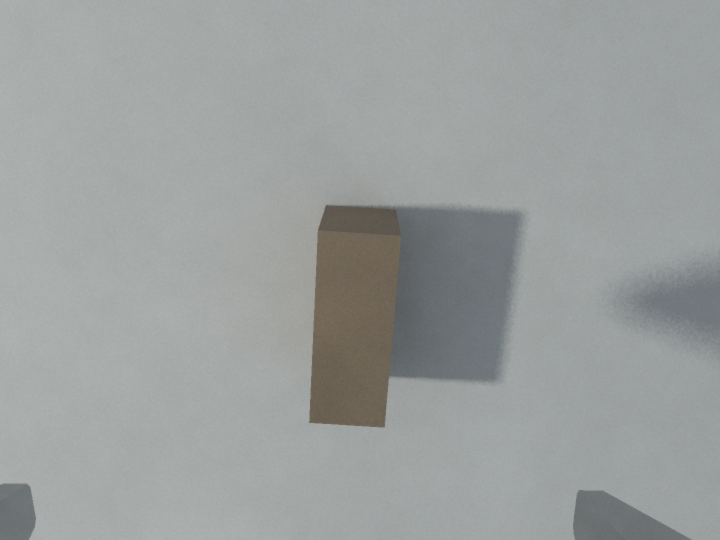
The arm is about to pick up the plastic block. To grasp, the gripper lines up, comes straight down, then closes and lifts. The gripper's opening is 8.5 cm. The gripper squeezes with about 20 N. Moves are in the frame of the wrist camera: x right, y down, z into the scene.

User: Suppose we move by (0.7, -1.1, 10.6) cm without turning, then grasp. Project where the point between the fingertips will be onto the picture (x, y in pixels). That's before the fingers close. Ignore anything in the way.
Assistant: (354, 350)

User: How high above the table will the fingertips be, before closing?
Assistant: 0.3 cm

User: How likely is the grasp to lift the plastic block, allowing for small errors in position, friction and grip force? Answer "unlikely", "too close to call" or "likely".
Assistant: likely
